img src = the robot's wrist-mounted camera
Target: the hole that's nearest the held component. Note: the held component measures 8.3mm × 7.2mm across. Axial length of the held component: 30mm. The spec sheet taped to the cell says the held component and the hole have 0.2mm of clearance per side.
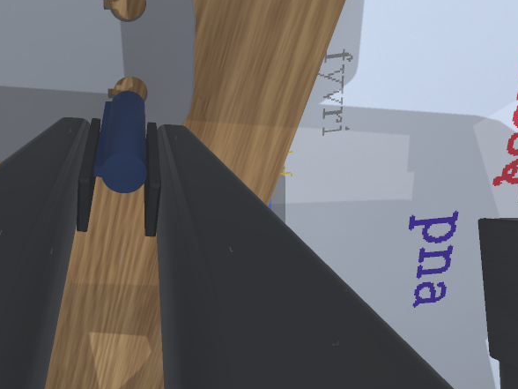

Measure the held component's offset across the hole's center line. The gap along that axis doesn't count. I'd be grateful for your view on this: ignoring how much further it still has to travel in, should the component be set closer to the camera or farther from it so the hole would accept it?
closer
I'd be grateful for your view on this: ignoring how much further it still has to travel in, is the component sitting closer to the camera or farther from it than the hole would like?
farther
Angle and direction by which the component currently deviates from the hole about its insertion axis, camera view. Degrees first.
6° clockwise
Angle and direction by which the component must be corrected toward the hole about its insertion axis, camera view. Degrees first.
6° counterclockwise
